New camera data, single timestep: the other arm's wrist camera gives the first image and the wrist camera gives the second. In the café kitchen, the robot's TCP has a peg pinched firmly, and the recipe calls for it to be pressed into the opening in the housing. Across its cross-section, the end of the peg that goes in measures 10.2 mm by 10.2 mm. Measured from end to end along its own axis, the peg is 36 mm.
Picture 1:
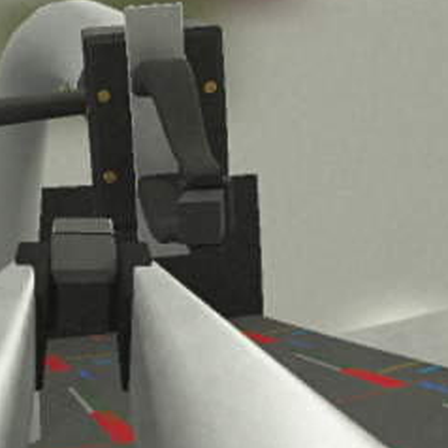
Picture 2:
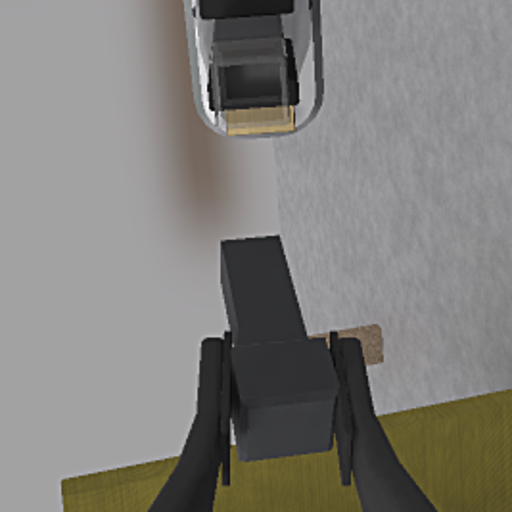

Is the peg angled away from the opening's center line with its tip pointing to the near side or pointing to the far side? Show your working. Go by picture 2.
Tip at (249, 259)
30 mm back along its center line: (282, 399)
If it were straight, that would be at (251, 369)
The difference has a component of 35.9 px to the far side
At about 5.47 px/mm, that's 35.9 / 5.47 = 6.6 mm
Its tail end leans asin(6.6 / 30) = 13° that way, so its tip points to the near side
Final answer: near side

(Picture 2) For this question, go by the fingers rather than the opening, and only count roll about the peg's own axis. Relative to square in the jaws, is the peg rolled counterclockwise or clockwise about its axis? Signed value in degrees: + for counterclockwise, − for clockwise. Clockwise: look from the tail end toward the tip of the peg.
-1

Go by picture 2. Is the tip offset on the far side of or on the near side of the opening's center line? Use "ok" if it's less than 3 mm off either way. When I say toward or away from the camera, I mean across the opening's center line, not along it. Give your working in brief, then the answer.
Picture 2: tip at (249, 259), opening at (250, 93)
Picture 1: tip at (199, 223), opening at (82, 245)
Let g be the gap along the axis, d the offset away from picture 2's camera, and s the offset to the right in picture 2
s ≈ -0.7 mm
In picture 2 it looks 29.0 mm out along the axis: 0.36 g + 0.93 d + 0.01 s = 29.0
In picture 1 it looks 27.7 mm across the axis (right is positive): 1.0 d + 0.04 s = 27.7
Solving: g = 8.9 mm, d = 27.7 mm
Final answer: far side

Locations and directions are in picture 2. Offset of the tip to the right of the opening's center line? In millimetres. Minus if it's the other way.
-0.7

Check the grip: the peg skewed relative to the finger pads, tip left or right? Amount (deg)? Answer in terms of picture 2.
left, 9°

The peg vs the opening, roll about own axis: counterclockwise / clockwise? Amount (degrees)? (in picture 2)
clockwise, 4°

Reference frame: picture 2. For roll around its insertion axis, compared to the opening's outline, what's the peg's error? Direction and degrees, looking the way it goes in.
Clockwise 4°

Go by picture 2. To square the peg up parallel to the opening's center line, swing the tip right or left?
right

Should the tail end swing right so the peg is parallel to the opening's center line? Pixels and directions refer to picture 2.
no
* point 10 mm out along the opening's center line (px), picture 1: (82, 231)
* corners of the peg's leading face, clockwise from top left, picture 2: (220, 240), (279, 234), (277, 277), (220, 282)
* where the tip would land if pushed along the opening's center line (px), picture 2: (249, 233)
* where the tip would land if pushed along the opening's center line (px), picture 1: (204, 234)
